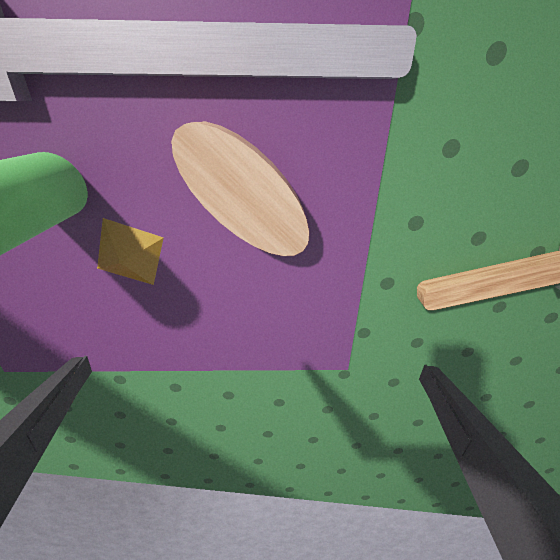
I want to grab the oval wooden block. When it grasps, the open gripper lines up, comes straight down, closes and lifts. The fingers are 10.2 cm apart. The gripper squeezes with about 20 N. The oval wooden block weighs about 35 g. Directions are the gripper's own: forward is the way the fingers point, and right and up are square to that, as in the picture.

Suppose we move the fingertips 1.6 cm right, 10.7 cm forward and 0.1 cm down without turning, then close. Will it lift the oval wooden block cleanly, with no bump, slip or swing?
No

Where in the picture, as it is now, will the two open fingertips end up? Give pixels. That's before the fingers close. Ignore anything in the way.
(207, 237) and (373, 245)

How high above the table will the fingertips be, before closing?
1.4 cm

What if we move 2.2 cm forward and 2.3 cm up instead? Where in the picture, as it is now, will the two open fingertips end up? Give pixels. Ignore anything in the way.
(107, 261) and (413, 274)

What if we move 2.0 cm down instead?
(104, 409) and (404, 414)

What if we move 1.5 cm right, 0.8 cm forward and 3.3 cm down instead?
(163, 412) and (427, 417)

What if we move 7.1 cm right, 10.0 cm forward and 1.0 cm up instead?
(299, 229) and (470, 237)
